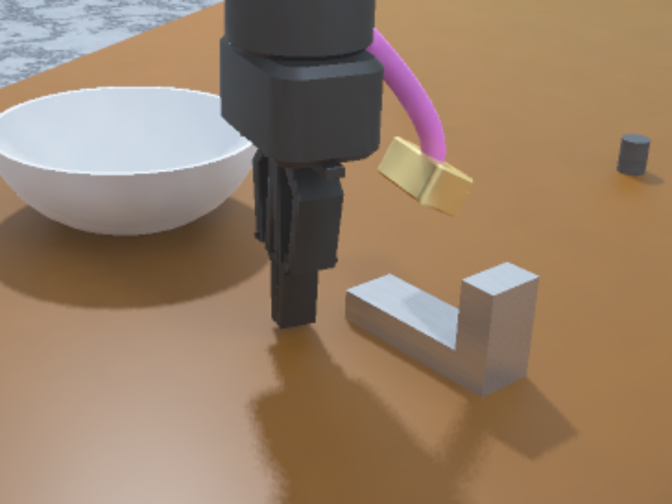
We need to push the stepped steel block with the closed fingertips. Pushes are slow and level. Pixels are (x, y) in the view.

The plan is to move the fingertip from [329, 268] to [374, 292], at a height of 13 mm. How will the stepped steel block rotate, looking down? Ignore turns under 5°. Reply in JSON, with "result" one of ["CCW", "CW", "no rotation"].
{"result": "no rotation"}
